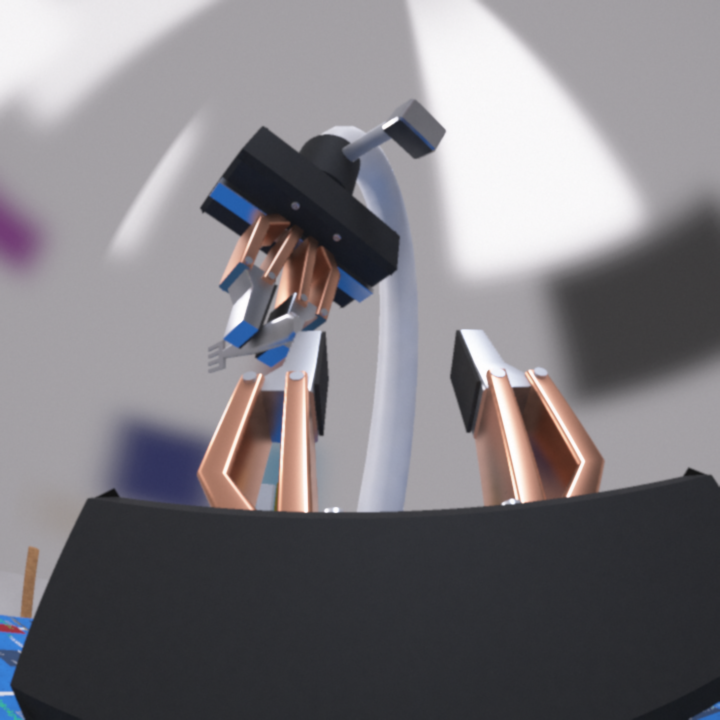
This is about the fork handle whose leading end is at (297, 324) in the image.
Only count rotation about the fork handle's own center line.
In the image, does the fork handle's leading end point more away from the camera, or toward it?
toward

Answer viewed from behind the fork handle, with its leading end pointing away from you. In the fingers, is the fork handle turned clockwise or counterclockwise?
clockwise
